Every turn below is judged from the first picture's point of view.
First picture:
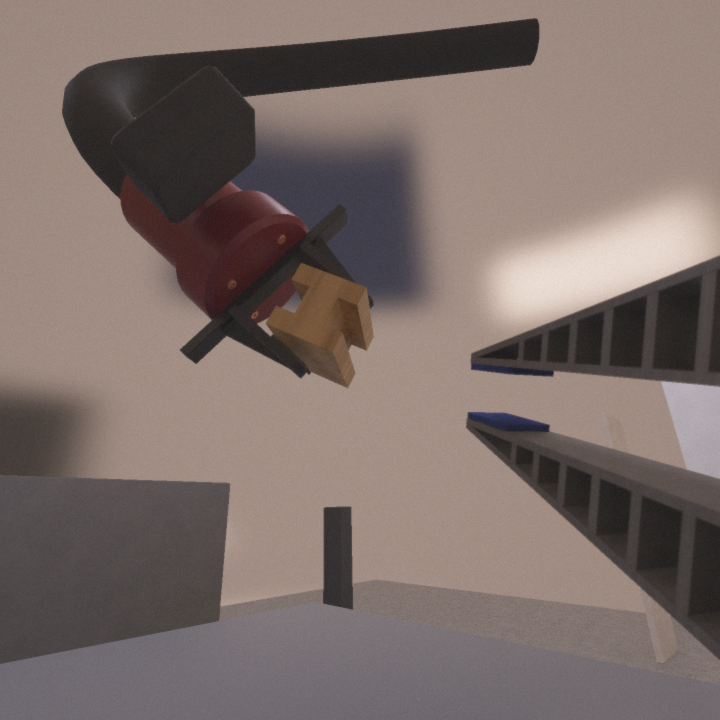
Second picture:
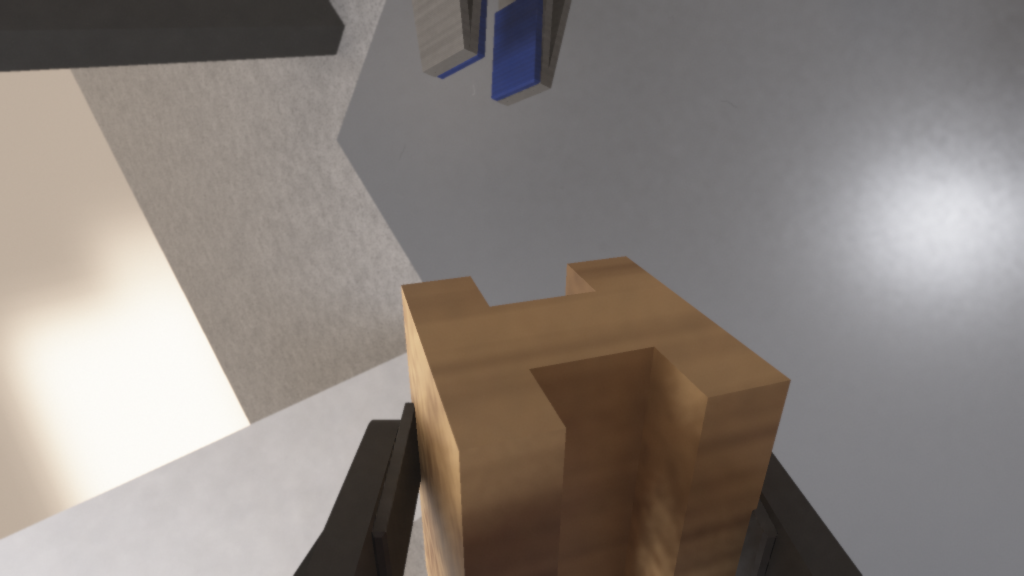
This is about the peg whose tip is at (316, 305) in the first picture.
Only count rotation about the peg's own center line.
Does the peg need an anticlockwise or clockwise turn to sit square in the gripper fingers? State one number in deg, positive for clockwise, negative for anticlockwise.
18
